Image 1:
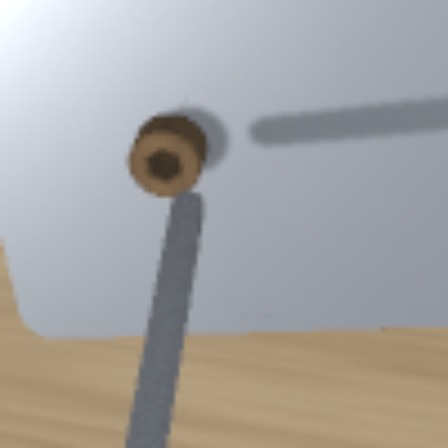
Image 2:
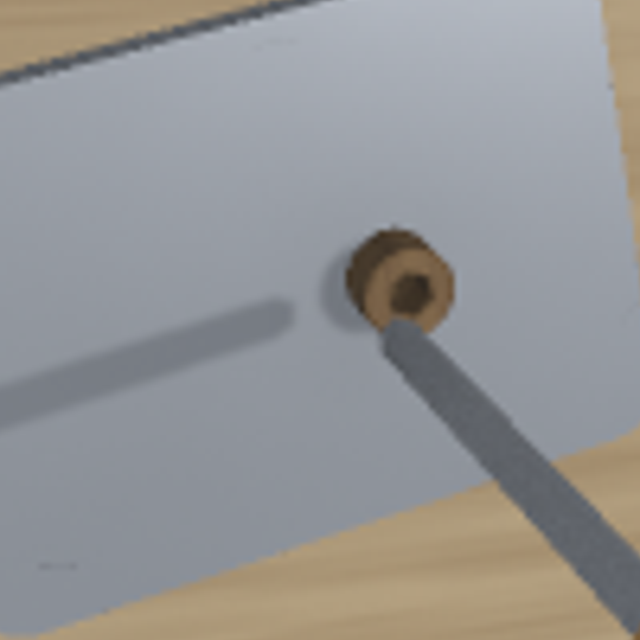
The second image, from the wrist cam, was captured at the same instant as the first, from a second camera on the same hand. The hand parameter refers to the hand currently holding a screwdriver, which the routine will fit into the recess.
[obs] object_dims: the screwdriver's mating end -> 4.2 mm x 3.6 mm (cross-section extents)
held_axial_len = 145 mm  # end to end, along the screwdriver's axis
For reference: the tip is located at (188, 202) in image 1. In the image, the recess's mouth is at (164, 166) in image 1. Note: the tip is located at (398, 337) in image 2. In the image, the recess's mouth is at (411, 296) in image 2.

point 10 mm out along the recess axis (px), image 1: (150, 203)
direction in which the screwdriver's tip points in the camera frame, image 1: [0.27, -0.54, 0.79]
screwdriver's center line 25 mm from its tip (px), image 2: (482, 428)
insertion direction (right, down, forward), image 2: [-0.35, -0.20, 0.92]
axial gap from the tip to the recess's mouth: 8.8 mm
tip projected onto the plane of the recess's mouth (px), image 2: (367, 302)
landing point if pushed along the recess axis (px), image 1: (199, 169)
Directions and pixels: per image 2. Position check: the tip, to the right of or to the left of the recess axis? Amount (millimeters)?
left, 4.5 mm
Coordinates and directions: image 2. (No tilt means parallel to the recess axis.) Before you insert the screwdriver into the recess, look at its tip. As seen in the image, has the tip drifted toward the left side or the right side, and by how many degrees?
The right side, 3 degrees
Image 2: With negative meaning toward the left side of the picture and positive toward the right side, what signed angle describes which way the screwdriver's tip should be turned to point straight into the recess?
-3°
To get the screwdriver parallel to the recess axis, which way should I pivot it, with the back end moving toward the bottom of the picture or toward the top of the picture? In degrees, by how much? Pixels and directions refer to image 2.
down, 5°
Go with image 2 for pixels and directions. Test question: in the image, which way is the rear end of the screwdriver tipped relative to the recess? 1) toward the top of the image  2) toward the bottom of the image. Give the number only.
1
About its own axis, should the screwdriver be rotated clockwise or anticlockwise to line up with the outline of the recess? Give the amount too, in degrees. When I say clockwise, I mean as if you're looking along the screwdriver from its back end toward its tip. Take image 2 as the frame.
Hard to tell from this view: somewhere between 10° clockwise and 26° anticlockwise. A closer look or another angle would help.
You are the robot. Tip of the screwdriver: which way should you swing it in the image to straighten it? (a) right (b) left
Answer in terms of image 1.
a
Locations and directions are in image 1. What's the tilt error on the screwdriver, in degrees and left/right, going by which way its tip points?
4° left
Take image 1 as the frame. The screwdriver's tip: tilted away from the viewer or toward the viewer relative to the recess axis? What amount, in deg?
toward, 4°
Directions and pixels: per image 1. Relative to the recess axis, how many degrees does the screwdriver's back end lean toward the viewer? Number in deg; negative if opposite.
-4
